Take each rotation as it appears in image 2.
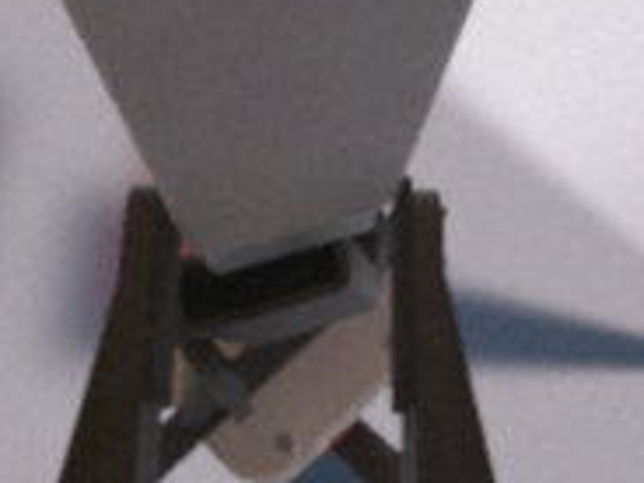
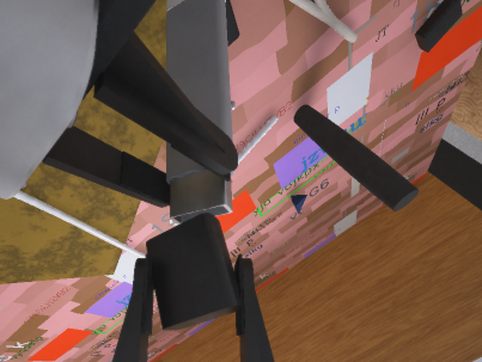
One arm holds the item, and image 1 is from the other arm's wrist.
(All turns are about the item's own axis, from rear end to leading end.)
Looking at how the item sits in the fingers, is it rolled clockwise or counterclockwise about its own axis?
Counterclockwise
